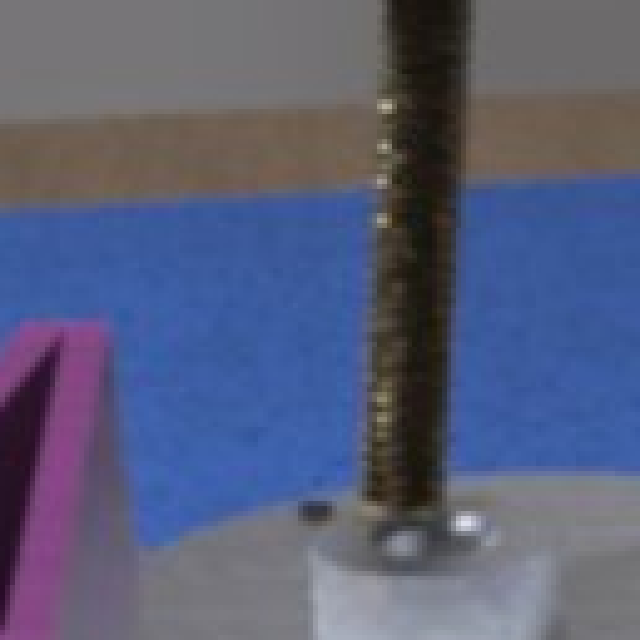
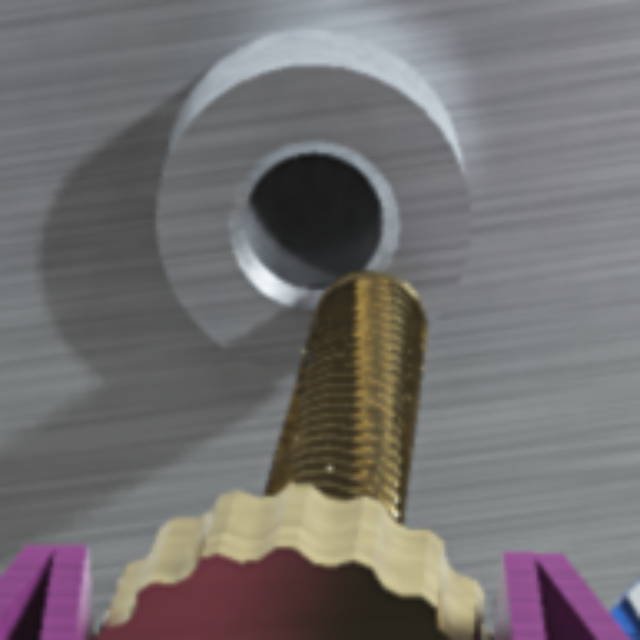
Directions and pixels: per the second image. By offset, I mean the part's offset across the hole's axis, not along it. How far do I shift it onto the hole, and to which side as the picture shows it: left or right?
4.4 mm to the left

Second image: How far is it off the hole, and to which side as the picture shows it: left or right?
4.4 mm to the right

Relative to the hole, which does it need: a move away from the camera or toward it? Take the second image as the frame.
toward

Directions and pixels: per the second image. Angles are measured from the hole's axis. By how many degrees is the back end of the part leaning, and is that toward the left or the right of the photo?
5.7°, toward the left.
